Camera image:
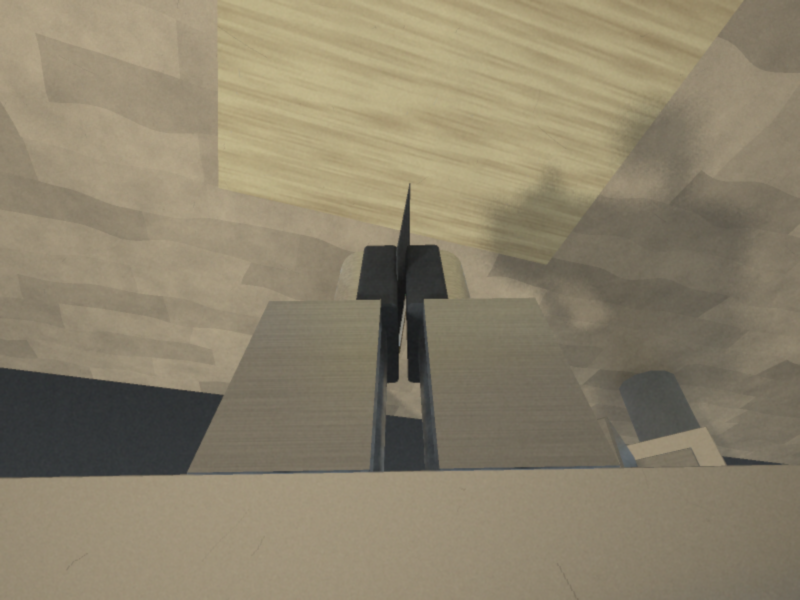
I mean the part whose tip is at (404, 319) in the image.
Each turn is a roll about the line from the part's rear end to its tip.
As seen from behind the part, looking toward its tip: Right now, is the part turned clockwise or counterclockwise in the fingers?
Clockwise
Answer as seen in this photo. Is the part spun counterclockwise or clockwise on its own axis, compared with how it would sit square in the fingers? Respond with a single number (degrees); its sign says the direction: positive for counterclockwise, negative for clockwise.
-8
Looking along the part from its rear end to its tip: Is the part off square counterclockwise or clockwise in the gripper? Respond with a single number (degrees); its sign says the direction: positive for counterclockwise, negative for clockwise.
-8
